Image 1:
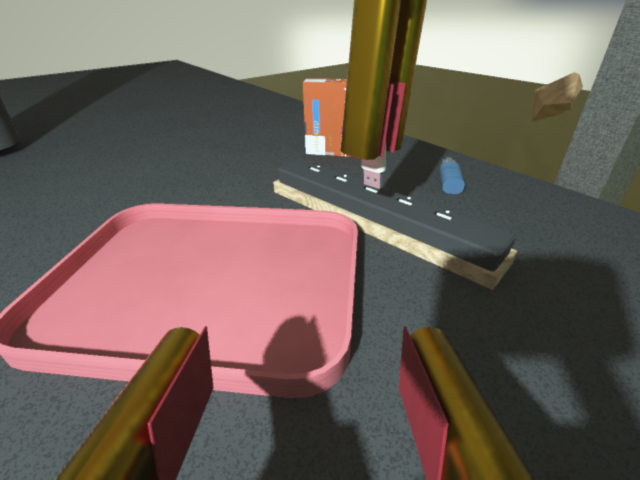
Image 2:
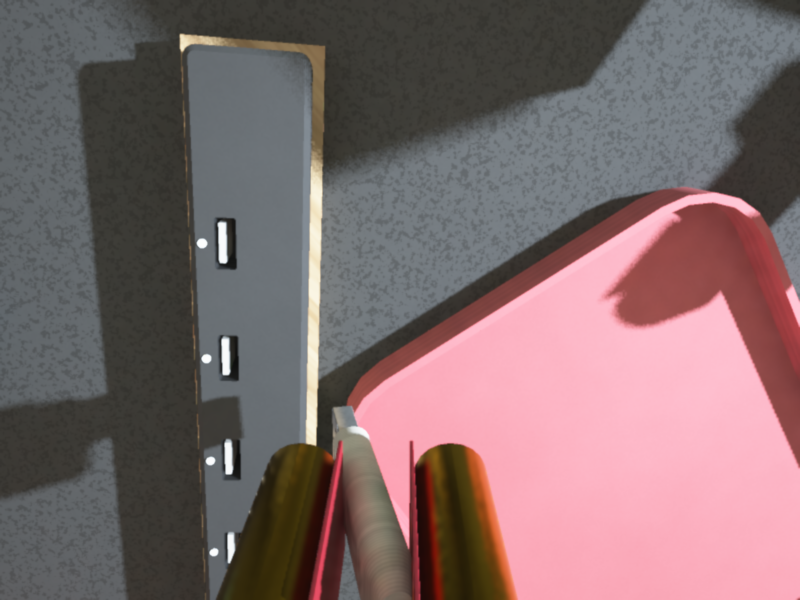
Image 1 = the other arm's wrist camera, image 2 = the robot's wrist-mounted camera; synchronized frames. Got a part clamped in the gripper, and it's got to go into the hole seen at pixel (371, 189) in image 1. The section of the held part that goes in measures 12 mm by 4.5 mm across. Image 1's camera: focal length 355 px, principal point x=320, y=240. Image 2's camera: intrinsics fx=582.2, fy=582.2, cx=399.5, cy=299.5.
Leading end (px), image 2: x=342, y=429
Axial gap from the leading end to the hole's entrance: 21 mm
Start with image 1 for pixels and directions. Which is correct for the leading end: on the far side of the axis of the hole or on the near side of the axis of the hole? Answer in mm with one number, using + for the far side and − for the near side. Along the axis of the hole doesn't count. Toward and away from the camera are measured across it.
-35
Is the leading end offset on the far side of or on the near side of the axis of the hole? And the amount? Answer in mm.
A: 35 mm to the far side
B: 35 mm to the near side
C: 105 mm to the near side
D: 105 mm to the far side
B
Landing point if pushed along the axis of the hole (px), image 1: x=371, y=212
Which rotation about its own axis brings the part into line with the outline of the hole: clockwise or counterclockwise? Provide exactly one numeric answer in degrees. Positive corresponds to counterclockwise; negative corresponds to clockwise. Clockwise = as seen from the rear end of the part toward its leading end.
-4
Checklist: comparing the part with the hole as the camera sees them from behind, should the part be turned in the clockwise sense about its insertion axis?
Yes
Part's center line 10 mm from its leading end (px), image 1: x=373, y=171
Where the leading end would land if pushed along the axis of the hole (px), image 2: x=340, y=389
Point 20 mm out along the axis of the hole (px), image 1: x=372, y=164
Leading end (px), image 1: x=373, y=185
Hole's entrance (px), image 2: x=231, y=460
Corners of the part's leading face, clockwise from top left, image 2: x=331, y=407, x=351, y=405, x=352, y=450, x=333, y=453
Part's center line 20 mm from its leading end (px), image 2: x=357, y=481
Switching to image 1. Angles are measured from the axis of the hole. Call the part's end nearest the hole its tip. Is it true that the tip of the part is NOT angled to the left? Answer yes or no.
yes
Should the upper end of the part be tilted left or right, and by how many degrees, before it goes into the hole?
Right, 4 degrees
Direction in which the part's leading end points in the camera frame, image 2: [-0.24, -0.30, 0.92]
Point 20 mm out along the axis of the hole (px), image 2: x=217, y=508
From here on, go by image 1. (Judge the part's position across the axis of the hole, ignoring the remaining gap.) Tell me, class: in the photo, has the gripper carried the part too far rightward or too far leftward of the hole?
It has carried it too far rightward.
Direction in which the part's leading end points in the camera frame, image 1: [0.10, 0.76, 0.64]
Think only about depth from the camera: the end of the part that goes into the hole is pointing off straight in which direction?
Away from the camera
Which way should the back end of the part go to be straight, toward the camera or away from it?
Away from the camera, by 6°.
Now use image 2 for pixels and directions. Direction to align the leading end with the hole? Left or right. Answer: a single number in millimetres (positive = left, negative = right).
26
